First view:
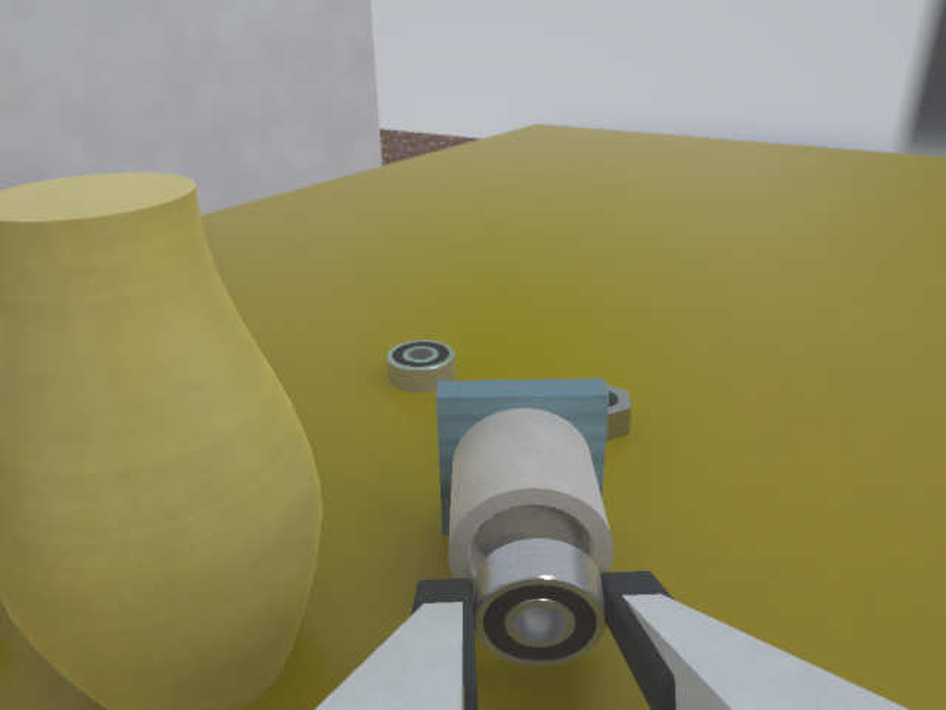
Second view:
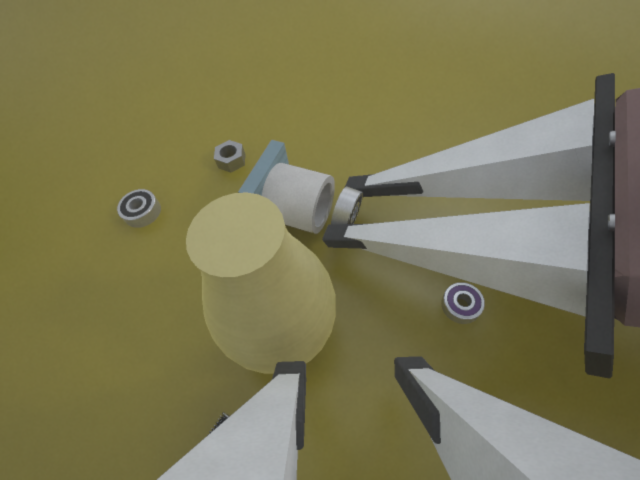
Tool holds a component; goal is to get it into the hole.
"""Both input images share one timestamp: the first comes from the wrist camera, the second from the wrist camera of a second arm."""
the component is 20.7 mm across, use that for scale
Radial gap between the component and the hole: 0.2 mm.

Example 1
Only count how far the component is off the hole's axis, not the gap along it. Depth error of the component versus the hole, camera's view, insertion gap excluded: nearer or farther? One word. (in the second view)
nearer
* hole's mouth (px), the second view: x=323, y=205
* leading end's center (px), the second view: x=339, y=207
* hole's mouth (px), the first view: x=530, y=555

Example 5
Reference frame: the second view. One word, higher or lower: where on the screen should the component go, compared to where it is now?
lower

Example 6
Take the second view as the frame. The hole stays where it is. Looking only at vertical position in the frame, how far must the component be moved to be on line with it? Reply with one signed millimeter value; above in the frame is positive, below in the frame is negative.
-1.1 mm
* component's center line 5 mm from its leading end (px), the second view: x=349, y=210
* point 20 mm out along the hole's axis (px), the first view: x=540, y=647
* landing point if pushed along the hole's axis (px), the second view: x=324, y=202
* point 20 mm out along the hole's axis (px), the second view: x=362, y=216
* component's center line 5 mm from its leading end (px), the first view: x=538, y=609
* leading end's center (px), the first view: x=537, y=584
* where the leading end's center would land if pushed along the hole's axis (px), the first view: x=534, y=550
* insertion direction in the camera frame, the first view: [-0.01, -0.43, 0.90]

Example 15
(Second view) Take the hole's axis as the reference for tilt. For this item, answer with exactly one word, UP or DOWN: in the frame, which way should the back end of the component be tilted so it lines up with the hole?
UP
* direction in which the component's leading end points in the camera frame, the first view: [0.03, -0.50, 0.87]

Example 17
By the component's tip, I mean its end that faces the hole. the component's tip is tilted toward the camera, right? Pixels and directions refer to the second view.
yes

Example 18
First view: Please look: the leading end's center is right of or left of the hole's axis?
right

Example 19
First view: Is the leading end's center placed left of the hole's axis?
no
